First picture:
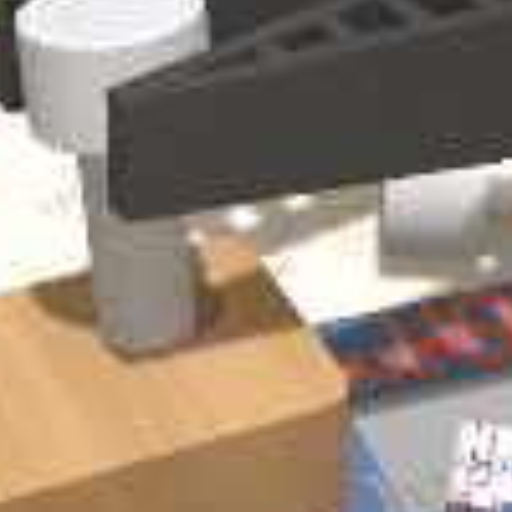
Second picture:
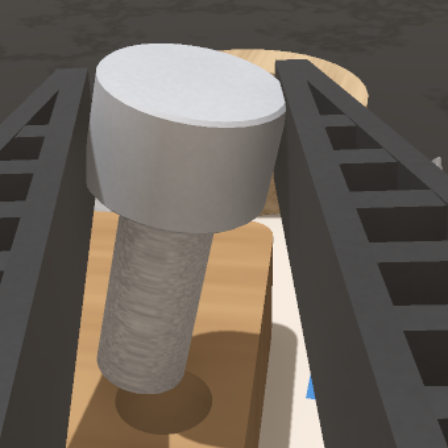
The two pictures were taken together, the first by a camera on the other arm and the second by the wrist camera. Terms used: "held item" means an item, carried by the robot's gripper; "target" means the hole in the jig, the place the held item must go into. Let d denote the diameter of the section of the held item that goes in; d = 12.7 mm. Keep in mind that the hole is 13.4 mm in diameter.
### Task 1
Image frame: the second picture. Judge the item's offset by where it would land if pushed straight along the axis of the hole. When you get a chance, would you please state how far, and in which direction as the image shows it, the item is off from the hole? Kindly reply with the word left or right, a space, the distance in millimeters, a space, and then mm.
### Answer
left 3 mm

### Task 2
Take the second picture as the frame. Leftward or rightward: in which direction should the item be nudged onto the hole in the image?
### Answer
Rightward

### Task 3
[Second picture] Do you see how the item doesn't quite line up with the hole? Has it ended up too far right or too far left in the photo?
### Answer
It's ended up too far left.

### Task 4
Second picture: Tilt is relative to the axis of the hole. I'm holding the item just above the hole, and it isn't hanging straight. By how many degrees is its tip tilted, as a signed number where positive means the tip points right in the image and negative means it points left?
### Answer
-11°

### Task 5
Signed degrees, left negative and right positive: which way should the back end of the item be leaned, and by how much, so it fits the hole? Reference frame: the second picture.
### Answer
-11°

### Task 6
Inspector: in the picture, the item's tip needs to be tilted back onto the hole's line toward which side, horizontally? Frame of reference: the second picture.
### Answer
Right

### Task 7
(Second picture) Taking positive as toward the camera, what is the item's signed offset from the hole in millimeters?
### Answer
-6 mm
